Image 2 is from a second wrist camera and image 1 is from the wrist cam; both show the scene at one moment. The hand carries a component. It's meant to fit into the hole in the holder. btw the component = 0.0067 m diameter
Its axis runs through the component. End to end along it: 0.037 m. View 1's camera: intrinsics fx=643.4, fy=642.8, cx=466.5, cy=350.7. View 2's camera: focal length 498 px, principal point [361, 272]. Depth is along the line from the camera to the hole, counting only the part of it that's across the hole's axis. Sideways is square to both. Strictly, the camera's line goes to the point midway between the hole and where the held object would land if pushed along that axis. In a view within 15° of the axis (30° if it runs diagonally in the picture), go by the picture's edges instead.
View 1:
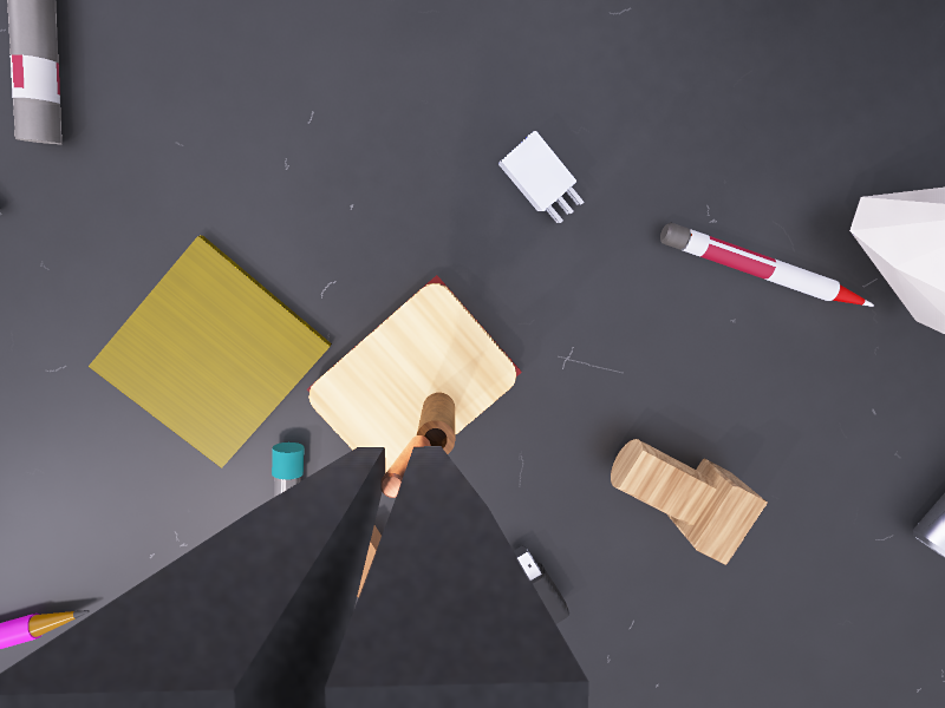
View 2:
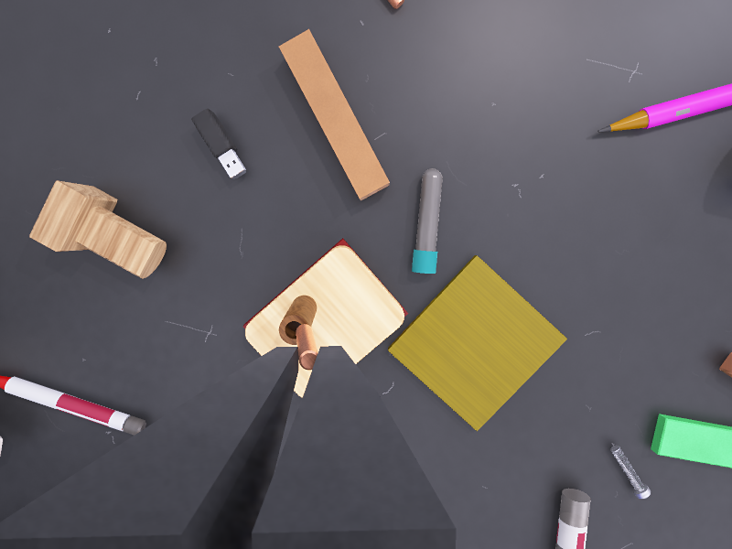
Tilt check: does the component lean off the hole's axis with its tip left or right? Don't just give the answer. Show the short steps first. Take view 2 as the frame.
Tip at [304, 331]
30 mm back along its center line: [308, 354]
If it were straight, that would be at [295, 354]
The difference has a component of 11.5 px right
At about 2.94 px/mm, that's 11.5 / 2.94 = 3.9 mm
Its tail end leans asin(3.9 / 30) = 7° that way, so its tip points left
Answer: left
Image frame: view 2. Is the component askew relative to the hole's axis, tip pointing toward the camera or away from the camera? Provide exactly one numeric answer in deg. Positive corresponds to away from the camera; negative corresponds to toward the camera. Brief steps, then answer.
Tip at [304, 331]
30 mm back along its center line: [308, 354]
If it were straight, that would be at [295, 354]
The difference has a component of 4.6 px toward the camera
At about 2.84 px/mm, that's 4.6 / 2.84 = 1.6 mm
Its tail end leans asin(1.6 / 30) = 3° that way, so its tip points away from the camera
Answer: 3
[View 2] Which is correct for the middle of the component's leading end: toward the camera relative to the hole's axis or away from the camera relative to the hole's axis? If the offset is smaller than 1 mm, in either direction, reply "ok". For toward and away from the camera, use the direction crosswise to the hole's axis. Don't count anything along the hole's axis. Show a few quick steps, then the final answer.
View 2: tip at [304, 331], hole at [294, 330]
View 1: tip at [420, 445], hole at [435, 439]
Let g be the gap along the axis, d the offset away from view 2's camera, and s the offset to the right in view 2
s ≈ 4.1 mm
In view 2 it looks -1.0 mm out along the axis: 0.28 g + 0.96 d - 0.03 s = -1.0
In view 1 it looks 2.2 mm out along the axis: 0.28 g - 0.92 d - 0.27 s = 2.2
Solving: g = 4.5 mm, d = -2.2 mm
Answer: toward
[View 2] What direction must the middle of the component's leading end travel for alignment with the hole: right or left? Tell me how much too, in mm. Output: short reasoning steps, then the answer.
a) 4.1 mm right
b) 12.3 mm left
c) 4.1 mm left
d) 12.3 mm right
Tip at [304, 331], hole at [294, 330]
Gap along the axis ≈ 4.5 mm
Pushed straight in, it lands at [305, 328]
Its miss has a component of 10.0 px right
Scale that way ≈ 2.46 px/mm
Offset = 10.0 / 2.46 = 4.1 mm
Answer: c
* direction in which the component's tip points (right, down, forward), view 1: [0.12, -0.14, 0.98]
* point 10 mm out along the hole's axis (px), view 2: [291, 336]
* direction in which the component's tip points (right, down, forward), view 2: [-0.16, -0.14, 0.98]
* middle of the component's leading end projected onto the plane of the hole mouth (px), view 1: [421, 441]
